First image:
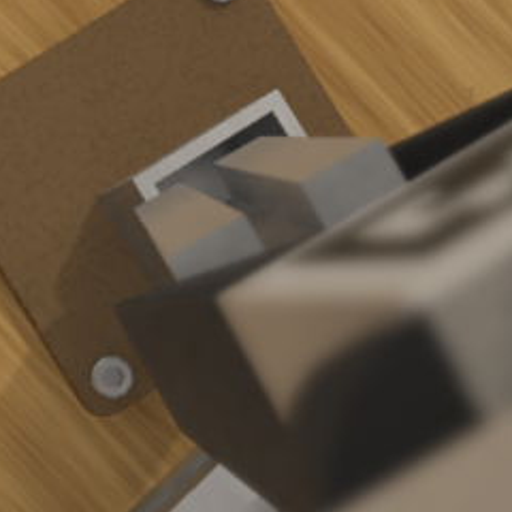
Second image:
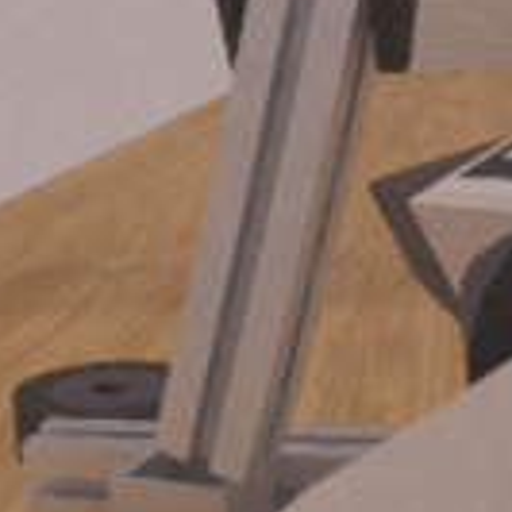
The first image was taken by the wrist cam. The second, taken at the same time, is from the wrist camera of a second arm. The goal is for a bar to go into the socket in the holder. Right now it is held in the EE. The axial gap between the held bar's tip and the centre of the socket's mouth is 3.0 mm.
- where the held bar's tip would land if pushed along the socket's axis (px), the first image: [224, 235]
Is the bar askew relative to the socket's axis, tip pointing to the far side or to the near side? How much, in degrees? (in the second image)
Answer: far side, 6°
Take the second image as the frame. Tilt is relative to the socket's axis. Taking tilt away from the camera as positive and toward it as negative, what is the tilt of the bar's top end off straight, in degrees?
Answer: -6°
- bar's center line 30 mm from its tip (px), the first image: [251, 246]
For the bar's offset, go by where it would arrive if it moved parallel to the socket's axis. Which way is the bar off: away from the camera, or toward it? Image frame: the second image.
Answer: toward
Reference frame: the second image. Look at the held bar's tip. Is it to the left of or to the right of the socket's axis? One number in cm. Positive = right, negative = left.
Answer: 0.55
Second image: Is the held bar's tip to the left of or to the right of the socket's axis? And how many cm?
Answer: right, 0.55 cm
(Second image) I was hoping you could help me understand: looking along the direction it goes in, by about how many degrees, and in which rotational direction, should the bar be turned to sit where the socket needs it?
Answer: 2° counterclockwise
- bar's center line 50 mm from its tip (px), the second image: [274, 215]
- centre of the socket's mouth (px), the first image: [250, 206]
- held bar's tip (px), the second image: [218, 450]
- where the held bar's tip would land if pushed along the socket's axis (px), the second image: [219, 464]
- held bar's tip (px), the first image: [231, 233]
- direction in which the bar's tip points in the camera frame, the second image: [-0.18, 0.94, 0.29]
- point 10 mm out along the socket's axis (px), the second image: [189, 417]
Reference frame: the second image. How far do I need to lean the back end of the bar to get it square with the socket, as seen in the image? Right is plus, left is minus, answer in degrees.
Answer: -14°
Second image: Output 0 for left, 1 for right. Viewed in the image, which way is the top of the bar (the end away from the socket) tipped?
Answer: 1
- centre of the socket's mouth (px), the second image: [191, 464]
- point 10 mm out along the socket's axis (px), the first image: [273, 198]
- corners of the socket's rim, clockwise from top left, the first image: [153, 183], [272, 110], [346, 229], [228, 303]
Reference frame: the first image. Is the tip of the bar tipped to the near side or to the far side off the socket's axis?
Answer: far side
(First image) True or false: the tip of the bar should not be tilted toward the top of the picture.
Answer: True
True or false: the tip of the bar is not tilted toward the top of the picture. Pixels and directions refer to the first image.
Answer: False
